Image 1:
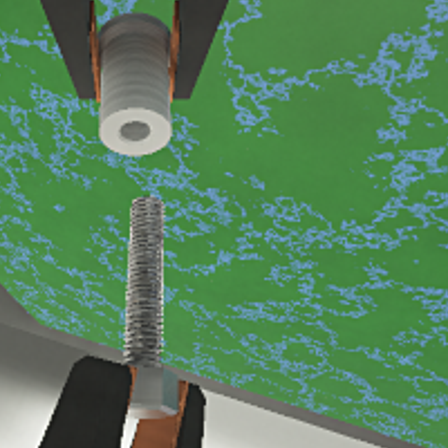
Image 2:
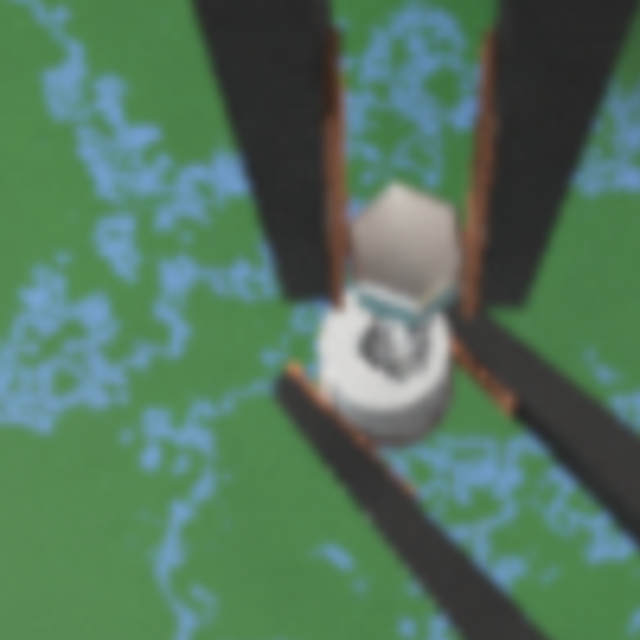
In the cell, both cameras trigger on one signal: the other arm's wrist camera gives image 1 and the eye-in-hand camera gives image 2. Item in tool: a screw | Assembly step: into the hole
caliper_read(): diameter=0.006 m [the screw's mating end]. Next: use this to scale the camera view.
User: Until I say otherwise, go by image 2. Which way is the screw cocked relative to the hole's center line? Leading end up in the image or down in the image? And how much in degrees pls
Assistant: Down, 3 deg
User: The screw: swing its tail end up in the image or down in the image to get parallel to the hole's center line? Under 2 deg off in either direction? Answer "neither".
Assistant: Down
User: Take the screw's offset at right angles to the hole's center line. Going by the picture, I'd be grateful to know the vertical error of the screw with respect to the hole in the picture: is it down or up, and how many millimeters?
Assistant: Down, 5 mm
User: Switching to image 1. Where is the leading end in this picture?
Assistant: [147, 204]
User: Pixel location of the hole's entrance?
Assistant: [135, 133]
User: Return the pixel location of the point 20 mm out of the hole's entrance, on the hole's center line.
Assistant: [136, 216]
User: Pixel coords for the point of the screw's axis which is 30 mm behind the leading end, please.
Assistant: [142, 375]
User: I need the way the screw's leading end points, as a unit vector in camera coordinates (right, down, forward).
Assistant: [0.04, -0.88, 0.48]
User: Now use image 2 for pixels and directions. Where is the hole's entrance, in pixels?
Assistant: [383, 345]
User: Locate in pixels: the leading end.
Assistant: [401, 355]
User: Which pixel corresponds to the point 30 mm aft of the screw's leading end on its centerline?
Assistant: [405, 266]
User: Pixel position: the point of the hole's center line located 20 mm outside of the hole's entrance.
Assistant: [380, 305]
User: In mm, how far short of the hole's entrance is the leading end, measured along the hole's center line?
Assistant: 21 mm
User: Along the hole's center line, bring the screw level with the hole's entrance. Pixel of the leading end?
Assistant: [403, 391]
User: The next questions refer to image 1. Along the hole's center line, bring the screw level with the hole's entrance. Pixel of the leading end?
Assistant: [145, 115]
